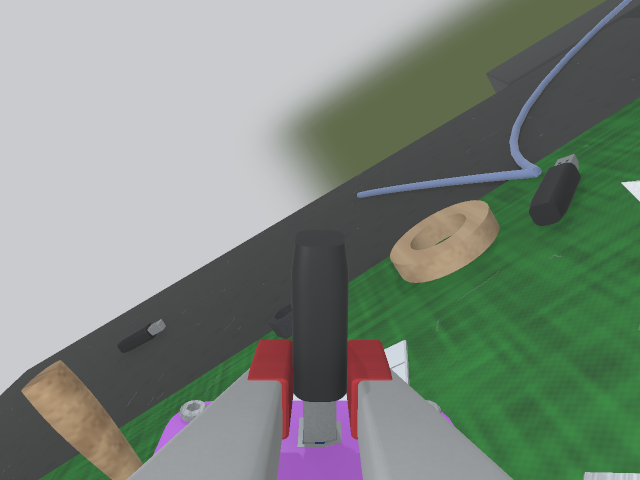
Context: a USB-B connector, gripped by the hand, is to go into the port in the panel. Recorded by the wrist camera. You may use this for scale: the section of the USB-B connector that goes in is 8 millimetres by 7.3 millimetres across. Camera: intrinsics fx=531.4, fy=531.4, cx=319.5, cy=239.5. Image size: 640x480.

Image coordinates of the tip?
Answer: (320, 431)

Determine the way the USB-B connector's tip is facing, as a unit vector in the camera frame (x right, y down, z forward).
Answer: [0.00, 0.96, 0.29]

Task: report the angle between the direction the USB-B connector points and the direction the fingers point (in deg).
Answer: 82

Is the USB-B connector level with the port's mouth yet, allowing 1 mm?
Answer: yes

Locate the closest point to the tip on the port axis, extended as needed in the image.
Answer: (319, 431)

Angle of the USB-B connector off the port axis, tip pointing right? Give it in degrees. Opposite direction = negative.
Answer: 0

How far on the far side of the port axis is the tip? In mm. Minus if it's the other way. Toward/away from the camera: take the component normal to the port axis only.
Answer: 0
